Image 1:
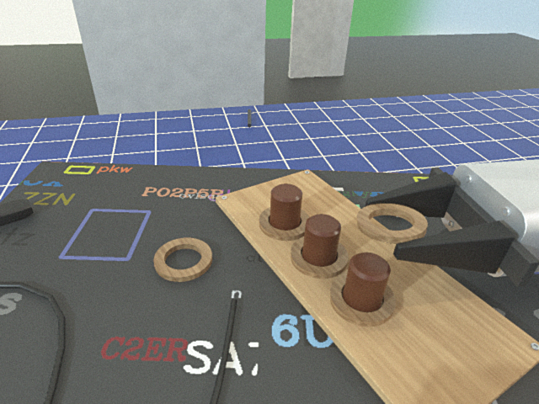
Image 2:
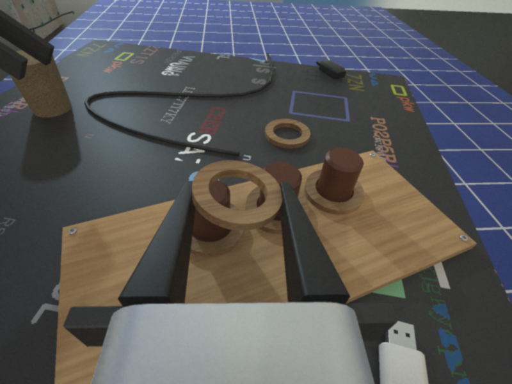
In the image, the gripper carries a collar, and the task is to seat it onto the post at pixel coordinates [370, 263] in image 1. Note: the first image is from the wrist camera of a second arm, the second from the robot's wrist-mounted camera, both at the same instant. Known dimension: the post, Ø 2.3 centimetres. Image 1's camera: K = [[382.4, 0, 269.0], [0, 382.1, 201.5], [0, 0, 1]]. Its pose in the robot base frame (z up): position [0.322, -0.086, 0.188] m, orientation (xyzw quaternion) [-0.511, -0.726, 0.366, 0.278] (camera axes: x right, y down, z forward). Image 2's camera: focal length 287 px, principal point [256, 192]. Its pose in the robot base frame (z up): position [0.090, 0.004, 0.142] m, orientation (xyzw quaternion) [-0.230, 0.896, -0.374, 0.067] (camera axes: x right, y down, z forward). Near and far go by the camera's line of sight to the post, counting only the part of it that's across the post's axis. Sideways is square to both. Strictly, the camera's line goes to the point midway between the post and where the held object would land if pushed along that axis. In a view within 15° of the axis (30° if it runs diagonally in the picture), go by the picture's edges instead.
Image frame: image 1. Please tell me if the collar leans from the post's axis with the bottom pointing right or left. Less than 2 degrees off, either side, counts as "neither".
Right
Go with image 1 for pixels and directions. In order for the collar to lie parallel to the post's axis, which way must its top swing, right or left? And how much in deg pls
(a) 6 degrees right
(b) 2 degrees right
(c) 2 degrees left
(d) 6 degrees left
a
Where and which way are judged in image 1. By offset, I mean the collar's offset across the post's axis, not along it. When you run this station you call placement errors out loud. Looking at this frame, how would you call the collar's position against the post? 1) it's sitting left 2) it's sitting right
2
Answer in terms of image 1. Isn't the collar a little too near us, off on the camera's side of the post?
No
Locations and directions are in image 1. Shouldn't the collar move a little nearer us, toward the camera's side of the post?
Yes
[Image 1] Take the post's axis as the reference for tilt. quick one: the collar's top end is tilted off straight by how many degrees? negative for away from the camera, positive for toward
-6°
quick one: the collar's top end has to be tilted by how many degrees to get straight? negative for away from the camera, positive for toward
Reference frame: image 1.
+6°
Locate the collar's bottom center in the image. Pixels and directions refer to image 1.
[390, 225]
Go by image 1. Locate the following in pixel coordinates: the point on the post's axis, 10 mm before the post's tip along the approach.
[373, 250]
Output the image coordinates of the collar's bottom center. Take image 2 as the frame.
[236, 195]
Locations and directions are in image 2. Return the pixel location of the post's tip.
[207, 191]
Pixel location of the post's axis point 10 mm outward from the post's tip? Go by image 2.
[206, 177]
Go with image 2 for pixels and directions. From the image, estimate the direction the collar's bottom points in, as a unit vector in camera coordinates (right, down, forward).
[-0.20, 0.72, 0.67]
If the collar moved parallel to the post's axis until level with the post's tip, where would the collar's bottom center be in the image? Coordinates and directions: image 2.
[236, 216]
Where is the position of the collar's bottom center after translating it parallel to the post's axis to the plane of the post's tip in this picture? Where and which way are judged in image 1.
[385, 243]
